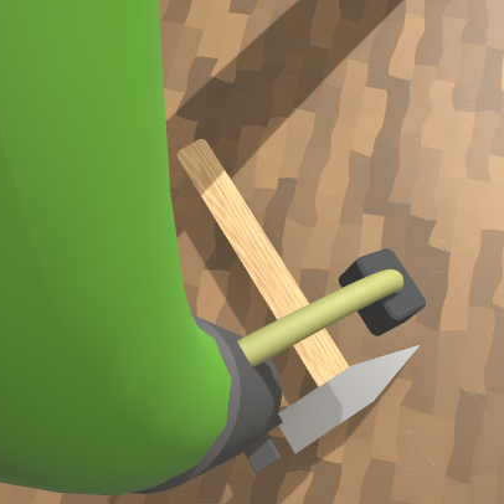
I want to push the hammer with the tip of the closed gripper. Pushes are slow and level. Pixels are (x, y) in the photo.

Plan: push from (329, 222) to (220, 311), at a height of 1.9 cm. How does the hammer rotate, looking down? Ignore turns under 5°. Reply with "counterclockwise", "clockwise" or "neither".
counterclockwise
